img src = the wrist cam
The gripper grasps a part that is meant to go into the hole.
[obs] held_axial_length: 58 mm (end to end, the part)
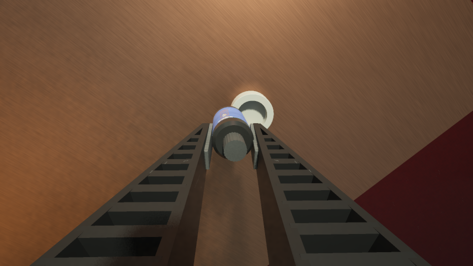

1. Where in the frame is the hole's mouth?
(251, 115)
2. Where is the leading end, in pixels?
(228, 120)
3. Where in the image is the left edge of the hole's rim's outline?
(237, 118)
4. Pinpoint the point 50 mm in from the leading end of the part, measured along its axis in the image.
(234, 145)
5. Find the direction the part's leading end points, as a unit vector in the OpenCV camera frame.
[-0.10, -0.33, 0.94]
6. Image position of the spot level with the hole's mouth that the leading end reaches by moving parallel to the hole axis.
(228, 112)
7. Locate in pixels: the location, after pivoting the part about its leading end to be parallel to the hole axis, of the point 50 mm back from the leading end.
(227, 147)
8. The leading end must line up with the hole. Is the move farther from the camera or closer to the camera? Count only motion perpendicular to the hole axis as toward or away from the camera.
Farther
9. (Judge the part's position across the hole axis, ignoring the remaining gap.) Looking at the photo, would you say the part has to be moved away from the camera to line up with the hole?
Yes
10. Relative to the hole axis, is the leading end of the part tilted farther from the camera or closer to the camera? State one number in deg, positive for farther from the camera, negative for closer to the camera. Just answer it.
1
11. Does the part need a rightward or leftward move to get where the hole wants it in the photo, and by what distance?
Rightward, 20.2 mm
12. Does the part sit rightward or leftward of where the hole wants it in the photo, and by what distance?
Leftward, 20.2 mm
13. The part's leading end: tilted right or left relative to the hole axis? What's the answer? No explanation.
Left
